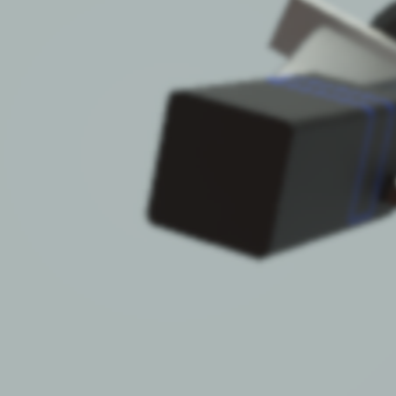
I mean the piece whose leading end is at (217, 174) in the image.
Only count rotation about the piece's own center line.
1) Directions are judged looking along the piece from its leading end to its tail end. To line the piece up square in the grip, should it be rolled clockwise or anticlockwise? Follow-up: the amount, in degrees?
14° clockwise
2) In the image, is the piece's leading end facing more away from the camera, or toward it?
Toward
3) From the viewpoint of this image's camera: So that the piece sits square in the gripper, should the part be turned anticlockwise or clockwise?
Clockwise
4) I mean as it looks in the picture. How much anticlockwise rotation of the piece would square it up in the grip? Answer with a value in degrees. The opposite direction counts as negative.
-14
